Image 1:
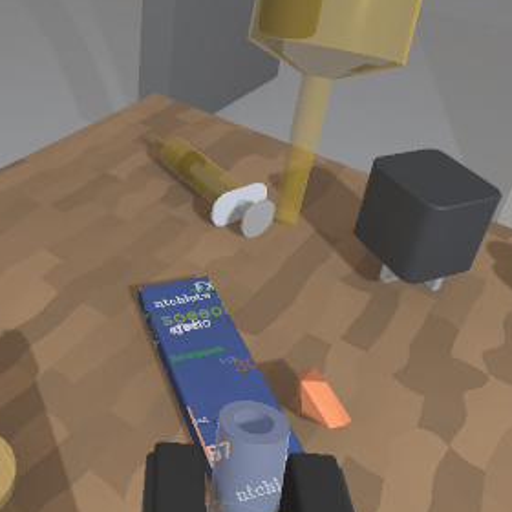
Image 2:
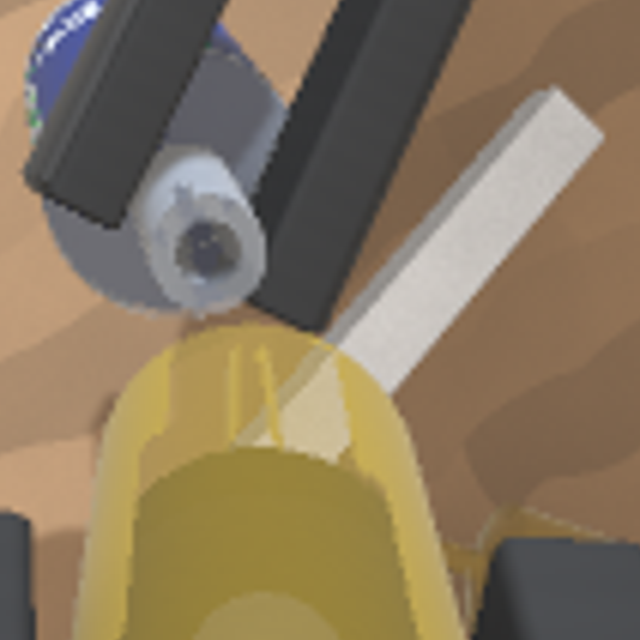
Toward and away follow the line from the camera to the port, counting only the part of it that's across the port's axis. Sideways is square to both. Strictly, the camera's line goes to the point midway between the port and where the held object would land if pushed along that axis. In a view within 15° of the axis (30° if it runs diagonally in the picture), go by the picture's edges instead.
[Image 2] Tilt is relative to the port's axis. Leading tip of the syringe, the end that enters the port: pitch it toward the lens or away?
Toward the lens

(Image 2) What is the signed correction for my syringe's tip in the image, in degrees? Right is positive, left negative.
-6.4°

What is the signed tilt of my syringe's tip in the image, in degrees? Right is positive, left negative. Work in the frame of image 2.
6.4°

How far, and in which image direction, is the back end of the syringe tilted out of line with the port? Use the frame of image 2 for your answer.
6.4° to the left

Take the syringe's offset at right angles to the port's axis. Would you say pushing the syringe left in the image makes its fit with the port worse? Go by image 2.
Yes

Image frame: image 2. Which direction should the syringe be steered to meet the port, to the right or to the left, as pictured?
It should be steered to the right.
